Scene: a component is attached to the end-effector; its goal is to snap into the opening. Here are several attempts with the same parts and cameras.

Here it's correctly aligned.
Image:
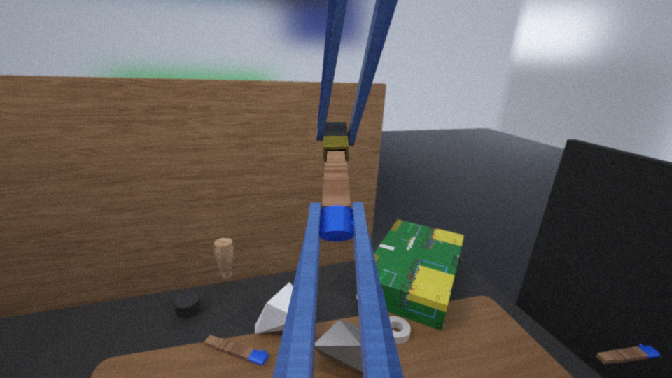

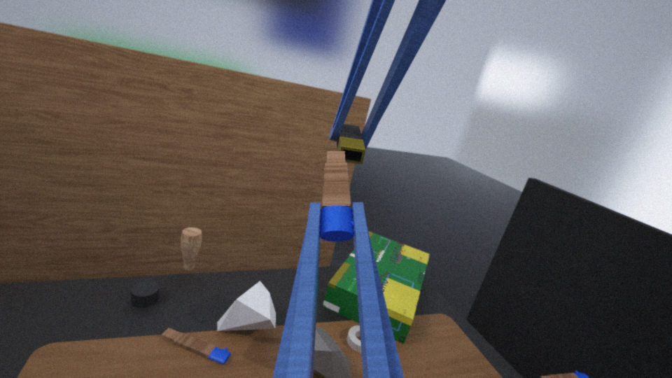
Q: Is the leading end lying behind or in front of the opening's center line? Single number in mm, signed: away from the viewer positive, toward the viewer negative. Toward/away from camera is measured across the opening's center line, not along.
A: -2.8

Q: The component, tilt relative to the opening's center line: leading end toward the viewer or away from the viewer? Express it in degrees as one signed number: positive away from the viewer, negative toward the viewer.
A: -1.1

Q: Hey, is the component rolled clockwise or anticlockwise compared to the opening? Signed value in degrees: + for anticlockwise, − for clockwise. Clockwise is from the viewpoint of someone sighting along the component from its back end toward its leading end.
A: 10.6

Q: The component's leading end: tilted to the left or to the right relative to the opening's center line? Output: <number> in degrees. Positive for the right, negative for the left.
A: 2.0

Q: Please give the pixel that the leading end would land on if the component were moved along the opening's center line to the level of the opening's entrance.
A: [335, 153]

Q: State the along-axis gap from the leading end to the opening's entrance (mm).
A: 2.0 mm

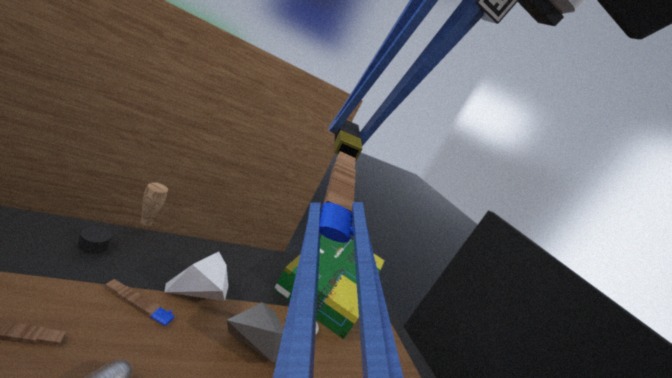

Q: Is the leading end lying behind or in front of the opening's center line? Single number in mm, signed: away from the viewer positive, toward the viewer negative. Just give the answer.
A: -0.8

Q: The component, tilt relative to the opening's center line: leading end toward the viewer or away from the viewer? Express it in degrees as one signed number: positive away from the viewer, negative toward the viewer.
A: 2.6

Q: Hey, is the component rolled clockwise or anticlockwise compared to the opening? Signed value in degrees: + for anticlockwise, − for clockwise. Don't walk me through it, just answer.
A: 0.3

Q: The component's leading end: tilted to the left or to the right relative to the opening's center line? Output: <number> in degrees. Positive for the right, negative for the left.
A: 5.4

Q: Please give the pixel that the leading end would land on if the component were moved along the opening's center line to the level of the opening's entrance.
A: [345, 150]

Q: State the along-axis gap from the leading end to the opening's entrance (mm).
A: 10.3 mm

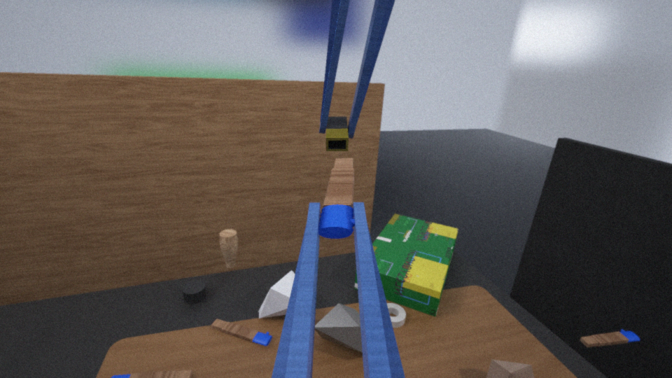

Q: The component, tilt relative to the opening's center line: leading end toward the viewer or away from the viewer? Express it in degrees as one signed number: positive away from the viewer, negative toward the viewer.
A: 5.1

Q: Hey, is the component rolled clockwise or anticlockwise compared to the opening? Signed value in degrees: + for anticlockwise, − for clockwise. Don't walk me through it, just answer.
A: 2.8

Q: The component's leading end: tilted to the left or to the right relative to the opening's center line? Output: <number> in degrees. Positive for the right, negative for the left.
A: 4.4

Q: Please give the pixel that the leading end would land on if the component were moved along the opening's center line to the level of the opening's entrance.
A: [343, 144]

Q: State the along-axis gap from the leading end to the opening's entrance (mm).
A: 23.6 mm
